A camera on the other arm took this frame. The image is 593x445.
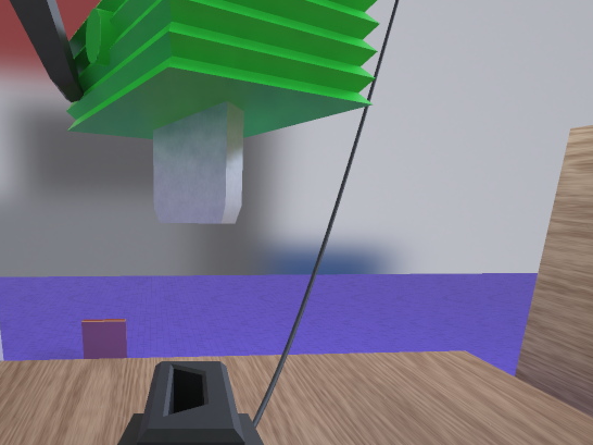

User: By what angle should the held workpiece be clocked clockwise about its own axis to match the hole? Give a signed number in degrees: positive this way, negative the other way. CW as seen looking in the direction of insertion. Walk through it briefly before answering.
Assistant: Across its leading end, its midline runs from [186, 223] to [211, 223]
Matched to the hole, that would run from [185, 223] to [213, 223]
So it's rolled about 30° anticlockwise
=> 30
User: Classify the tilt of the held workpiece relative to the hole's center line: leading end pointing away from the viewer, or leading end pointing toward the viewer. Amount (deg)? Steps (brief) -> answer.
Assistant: If it were straight, the held workpiece would be seen about 90° from end-on
It's seen about 90° from end-on
Its back end leans 90 - 90 = 0°
=> 0°
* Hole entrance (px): [187, 385]
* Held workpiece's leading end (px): [199, 223]
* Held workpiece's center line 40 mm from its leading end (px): [200, 36]
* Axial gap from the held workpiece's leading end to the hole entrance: 42.4 mm
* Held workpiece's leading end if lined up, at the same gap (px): [186, 223]
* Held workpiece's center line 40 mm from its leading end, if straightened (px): [200, 36]
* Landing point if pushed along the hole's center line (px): [198, 390]
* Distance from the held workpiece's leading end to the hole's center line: 4.7 mm
